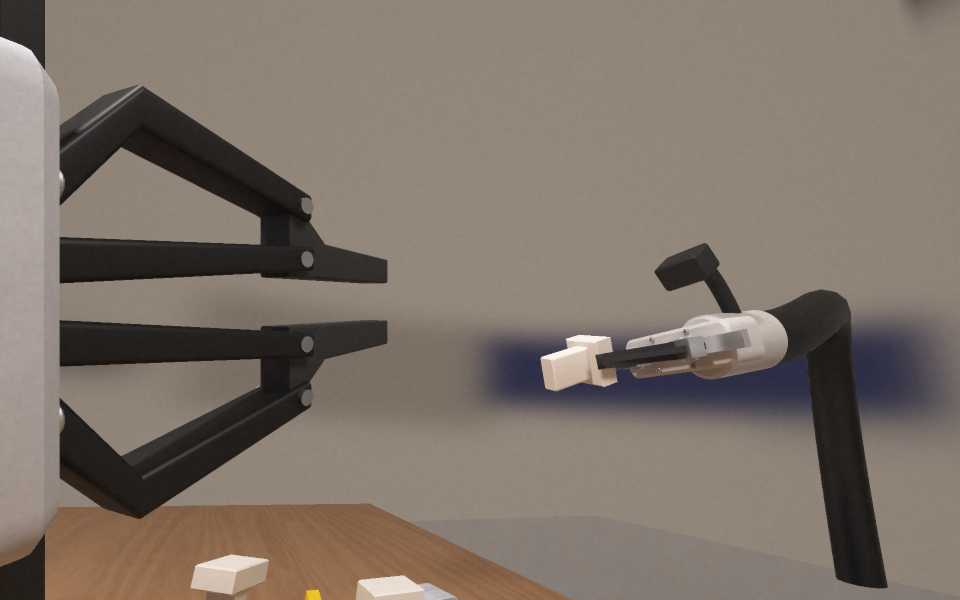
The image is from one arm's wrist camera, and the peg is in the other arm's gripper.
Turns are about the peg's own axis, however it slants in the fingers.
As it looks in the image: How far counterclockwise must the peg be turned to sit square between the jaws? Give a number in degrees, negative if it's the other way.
14

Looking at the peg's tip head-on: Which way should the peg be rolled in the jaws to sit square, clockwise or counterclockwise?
Counterclockwise

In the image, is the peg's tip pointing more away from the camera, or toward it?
Toward
